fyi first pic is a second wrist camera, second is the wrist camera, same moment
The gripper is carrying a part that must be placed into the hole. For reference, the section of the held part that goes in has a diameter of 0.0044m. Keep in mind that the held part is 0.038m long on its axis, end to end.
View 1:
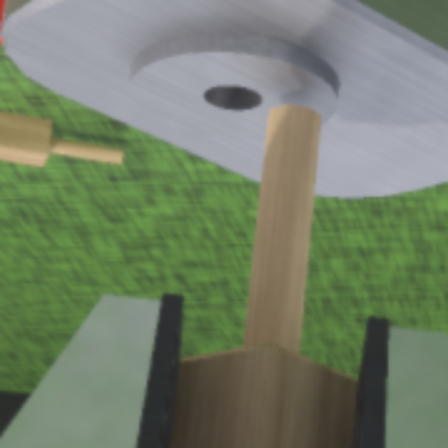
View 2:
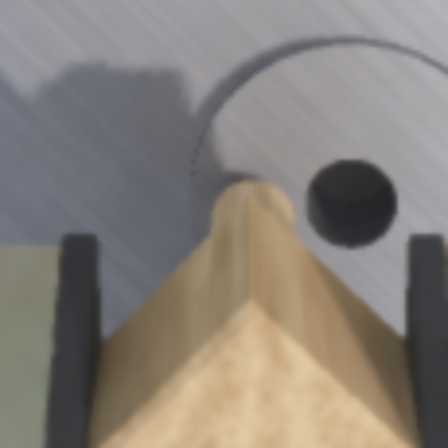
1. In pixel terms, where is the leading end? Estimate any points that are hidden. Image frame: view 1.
(295, 116)
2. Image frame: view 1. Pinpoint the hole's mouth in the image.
(233, 98)
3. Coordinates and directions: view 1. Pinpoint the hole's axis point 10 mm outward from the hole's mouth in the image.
(223, 211)
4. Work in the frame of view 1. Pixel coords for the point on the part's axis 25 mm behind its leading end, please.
(264, 416)
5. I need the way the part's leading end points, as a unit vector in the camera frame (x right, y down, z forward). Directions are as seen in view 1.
[0.12, -0.89, 0.44]
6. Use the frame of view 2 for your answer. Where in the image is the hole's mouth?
(351, 203)
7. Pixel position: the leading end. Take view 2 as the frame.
(253, 220)
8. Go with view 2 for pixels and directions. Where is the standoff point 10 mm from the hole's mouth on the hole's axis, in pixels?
(351, 255)
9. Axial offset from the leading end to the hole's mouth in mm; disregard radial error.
1.5 mm
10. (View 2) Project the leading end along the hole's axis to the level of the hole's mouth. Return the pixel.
(253, 213)
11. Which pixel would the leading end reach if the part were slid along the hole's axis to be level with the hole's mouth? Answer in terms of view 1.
(296, 99)
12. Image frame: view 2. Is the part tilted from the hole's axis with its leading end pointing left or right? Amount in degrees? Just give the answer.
left, 2 degrees
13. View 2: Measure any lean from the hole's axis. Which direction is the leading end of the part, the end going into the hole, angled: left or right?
left
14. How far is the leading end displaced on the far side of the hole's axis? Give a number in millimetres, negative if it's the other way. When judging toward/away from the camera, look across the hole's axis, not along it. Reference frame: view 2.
+0.8
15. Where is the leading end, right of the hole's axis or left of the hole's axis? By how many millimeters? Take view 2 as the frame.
left, 5.1 mm
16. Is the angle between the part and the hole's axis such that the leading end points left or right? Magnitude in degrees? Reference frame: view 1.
right, 2 degrees
